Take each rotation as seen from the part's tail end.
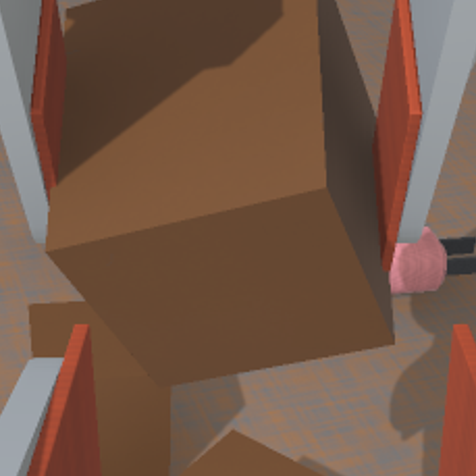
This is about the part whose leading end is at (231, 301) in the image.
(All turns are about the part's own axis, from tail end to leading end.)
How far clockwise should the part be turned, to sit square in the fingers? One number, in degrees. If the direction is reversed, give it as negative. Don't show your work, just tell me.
-20
